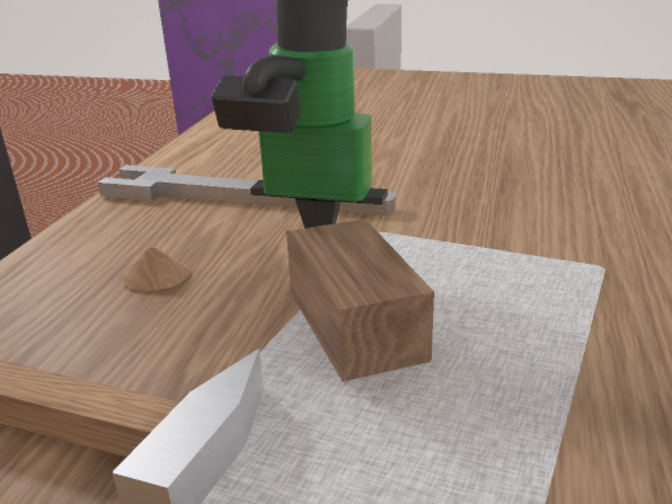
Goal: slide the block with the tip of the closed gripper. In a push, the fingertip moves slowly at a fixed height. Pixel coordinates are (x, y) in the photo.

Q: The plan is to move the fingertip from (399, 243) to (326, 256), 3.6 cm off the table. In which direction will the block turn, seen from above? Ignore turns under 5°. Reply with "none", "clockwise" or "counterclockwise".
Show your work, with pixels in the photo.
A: In the photo, it goes mostly left.
The center of mass is at (355, 293). Projected to the push's height, it's at (354, 280).
The push's line passes above the center of mass.
Pushing left, above the center of mass, turns it counterclockwise.
Answer: counterclockwise
